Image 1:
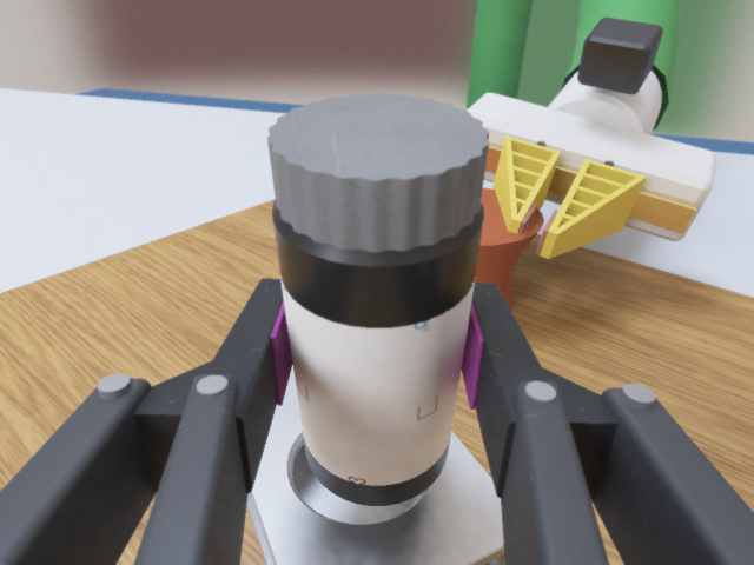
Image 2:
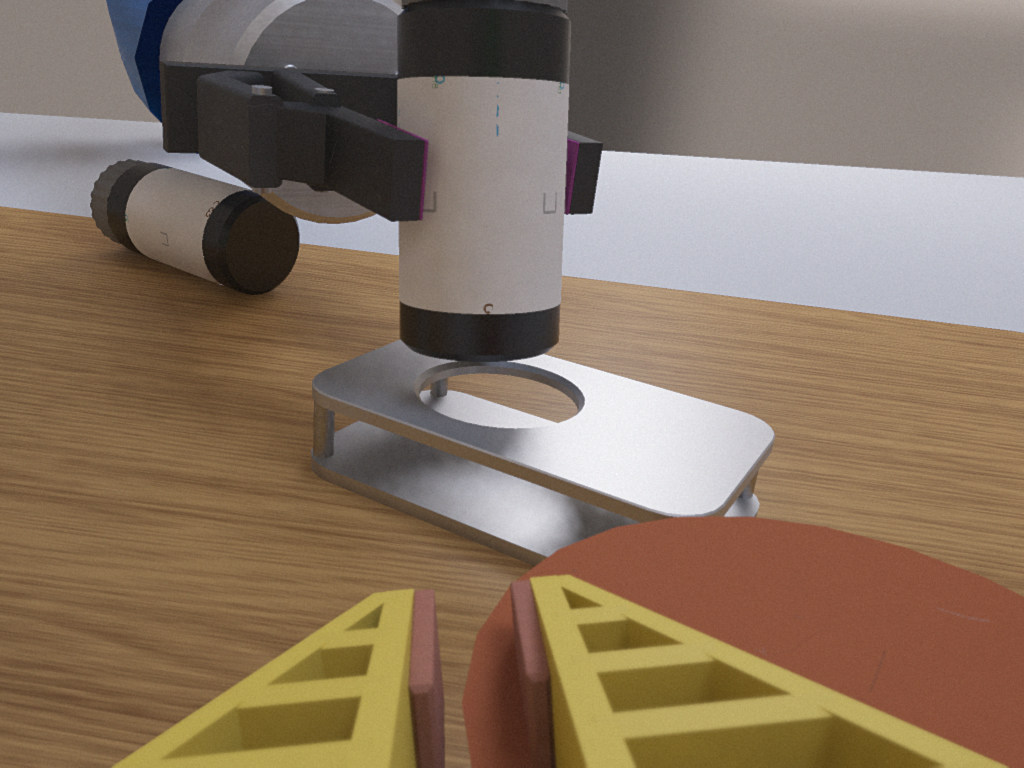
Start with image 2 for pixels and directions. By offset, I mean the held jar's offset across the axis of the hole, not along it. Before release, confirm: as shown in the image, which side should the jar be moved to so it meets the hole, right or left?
Right

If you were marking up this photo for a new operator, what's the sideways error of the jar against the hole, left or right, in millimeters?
Left, 6.0 mm

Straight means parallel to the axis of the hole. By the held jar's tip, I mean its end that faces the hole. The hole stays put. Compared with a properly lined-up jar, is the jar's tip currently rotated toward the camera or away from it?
The tip is rotated 7° toward the camera.

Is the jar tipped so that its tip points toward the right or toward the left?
Its tip points toward the right.

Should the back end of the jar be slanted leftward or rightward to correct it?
It should be slanted rightward.

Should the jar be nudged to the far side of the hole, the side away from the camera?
No

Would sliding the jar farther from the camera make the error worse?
Yes

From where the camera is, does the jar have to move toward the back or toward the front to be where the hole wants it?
front
